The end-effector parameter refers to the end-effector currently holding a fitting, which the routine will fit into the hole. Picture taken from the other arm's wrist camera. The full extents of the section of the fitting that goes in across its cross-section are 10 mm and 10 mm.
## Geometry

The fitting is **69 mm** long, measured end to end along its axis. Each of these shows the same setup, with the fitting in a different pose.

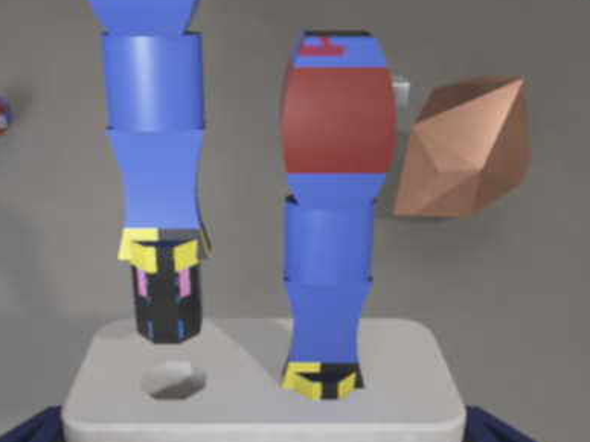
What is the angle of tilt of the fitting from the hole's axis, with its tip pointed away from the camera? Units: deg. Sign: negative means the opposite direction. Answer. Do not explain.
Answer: 0
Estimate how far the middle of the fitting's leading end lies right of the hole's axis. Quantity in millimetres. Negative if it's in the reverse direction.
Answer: 0
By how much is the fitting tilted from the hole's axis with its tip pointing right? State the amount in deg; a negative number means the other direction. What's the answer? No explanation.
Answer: 0
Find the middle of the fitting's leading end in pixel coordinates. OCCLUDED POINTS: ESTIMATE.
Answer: (170, 328)
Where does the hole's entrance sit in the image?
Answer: (174, 380)

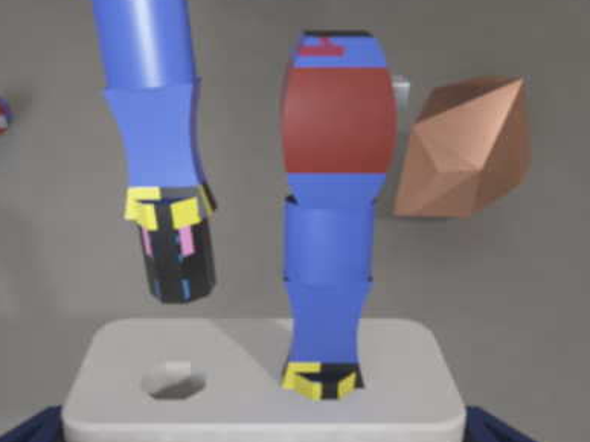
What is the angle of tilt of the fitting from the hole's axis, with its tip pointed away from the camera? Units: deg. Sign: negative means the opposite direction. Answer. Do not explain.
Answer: -3
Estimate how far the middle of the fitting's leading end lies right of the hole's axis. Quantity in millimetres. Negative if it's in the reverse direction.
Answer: 2
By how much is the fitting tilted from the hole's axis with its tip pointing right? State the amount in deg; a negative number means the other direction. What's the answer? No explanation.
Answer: 5
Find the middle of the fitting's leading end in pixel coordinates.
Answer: (184, 290)
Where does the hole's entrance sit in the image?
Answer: (174, 380)

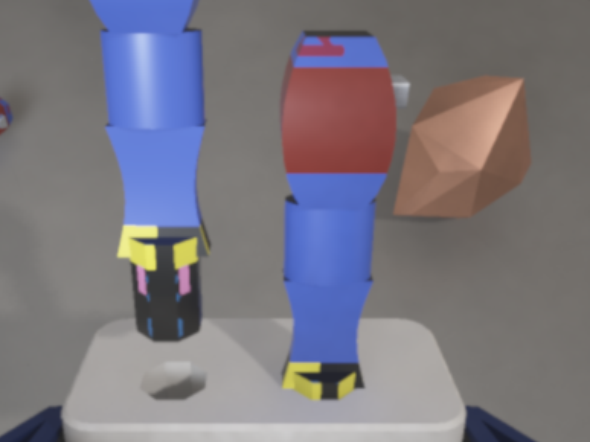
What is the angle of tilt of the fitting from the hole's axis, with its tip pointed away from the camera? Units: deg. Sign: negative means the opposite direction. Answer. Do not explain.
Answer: 0
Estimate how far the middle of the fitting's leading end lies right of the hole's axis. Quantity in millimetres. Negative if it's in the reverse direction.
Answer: 0
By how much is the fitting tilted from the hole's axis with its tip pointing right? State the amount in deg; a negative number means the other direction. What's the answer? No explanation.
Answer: 0
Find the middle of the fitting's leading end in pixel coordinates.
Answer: (170, 325)
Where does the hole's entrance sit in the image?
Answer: (174, 380)

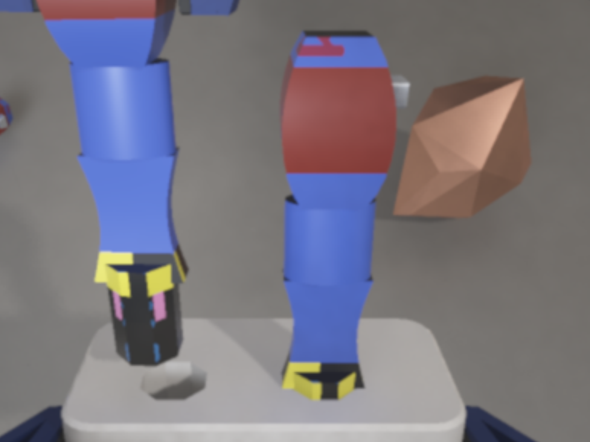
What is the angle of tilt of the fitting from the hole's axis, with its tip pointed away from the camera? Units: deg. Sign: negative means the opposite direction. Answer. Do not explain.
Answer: 1
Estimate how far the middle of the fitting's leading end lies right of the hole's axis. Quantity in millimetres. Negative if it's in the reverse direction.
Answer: -3
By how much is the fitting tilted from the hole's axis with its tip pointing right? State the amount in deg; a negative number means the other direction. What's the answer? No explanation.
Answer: 1
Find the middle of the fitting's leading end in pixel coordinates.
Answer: (150, 348)
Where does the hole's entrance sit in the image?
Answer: (174, 380)
